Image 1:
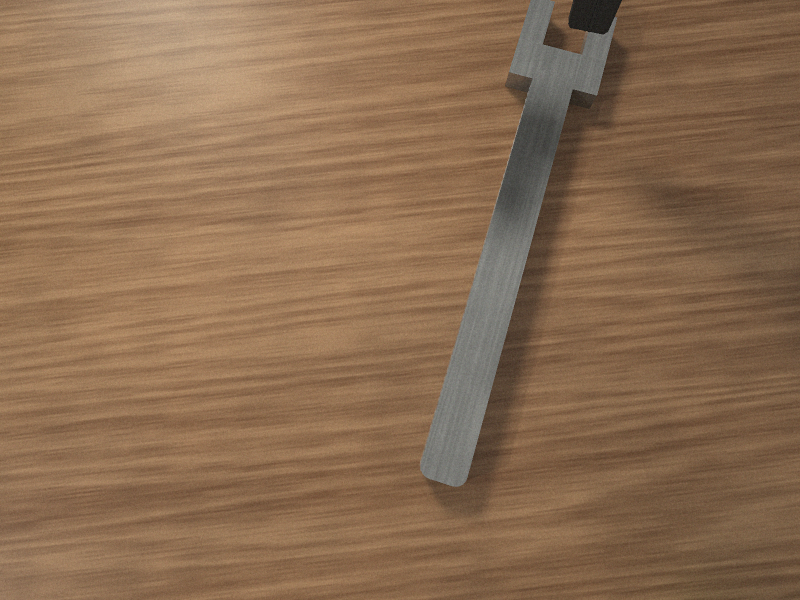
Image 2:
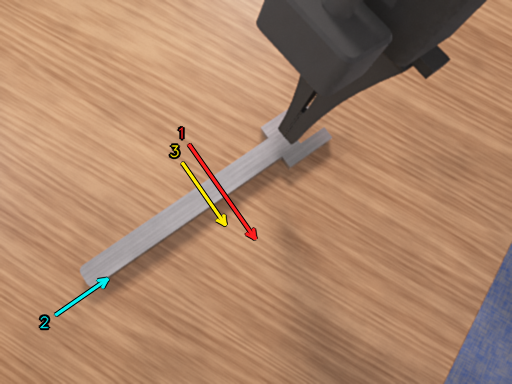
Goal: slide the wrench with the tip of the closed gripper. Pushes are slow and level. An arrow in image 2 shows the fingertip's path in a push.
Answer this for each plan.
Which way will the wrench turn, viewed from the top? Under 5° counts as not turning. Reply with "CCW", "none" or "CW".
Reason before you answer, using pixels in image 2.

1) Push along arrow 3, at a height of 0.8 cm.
Center of mass: [216, 189]
Path: [182, 163] to [225, 224]
Looking along the push, its line passes 1.1 cm right of the center of mass.
Pushing on the right turns it counterclockwise.
Answer: CCW
